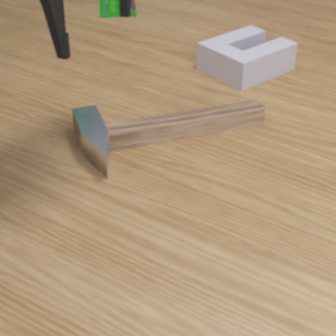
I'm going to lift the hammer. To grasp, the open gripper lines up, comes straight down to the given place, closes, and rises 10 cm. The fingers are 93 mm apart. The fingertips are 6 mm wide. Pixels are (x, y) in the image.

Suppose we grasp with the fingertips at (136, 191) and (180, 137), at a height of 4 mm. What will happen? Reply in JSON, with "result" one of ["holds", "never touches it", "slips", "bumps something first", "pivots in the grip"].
{"result": "bumps something first"}
